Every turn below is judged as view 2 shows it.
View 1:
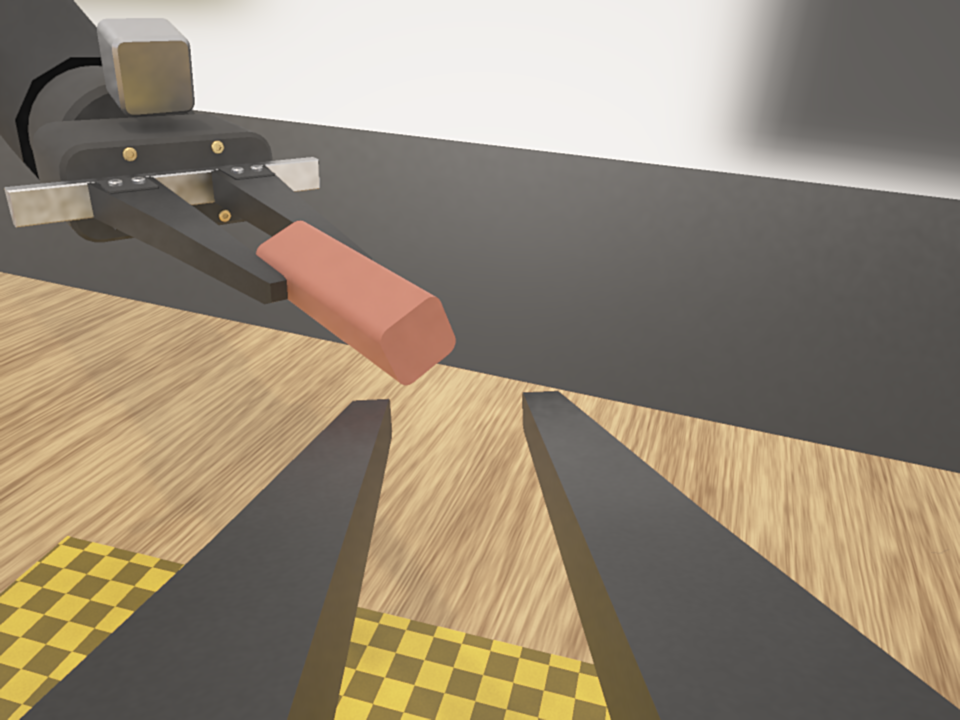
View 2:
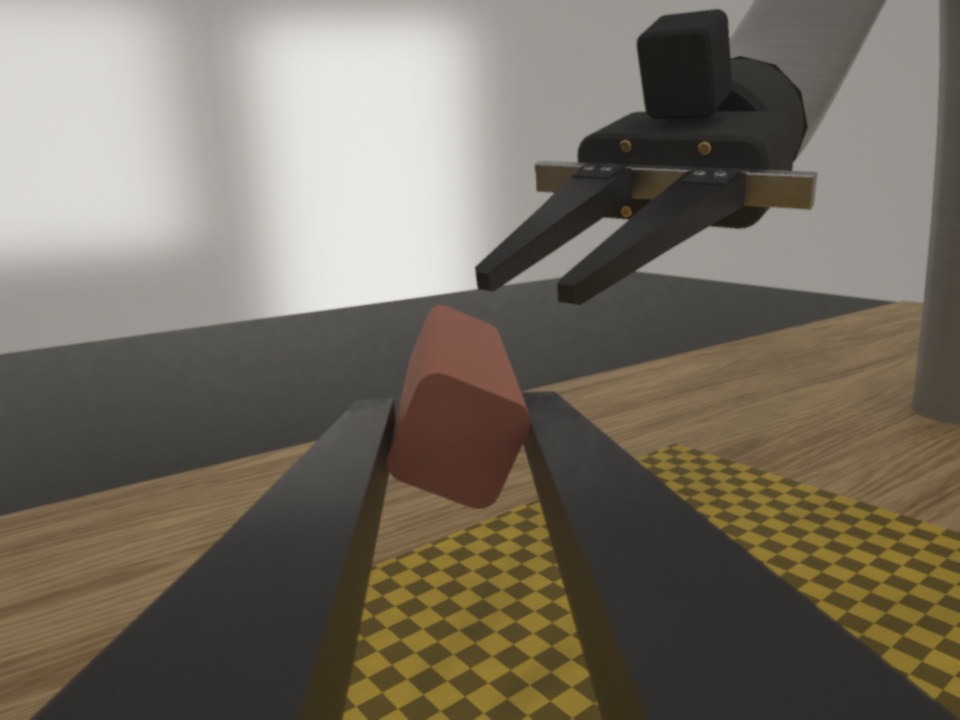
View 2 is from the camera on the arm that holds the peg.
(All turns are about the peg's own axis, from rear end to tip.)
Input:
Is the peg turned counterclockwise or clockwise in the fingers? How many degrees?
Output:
clockwise, 25°
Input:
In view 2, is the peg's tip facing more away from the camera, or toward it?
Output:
away
